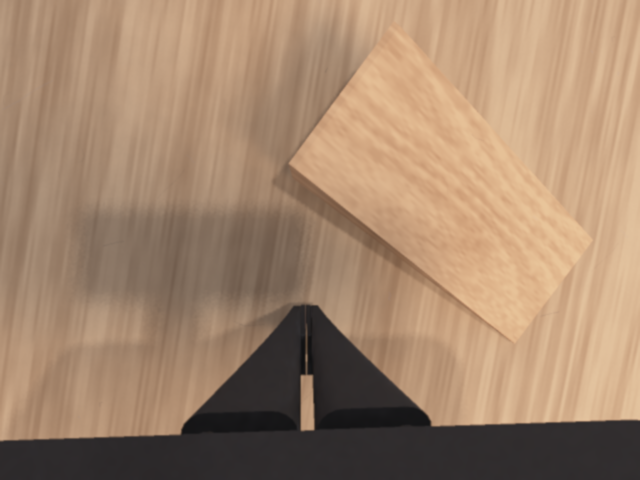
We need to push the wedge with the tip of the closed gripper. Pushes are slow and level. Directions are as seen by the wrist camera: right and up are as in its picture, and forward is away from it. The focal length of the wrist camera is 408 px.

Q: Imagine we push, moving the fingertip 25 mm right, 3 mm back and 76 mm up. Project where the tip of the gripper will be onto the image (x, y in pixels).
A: (378, 102)

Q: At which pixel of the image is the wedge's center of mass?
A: (421, 182)

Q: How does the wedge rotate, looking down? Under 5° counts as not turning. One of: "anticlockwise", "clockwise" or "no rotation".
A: clockwise
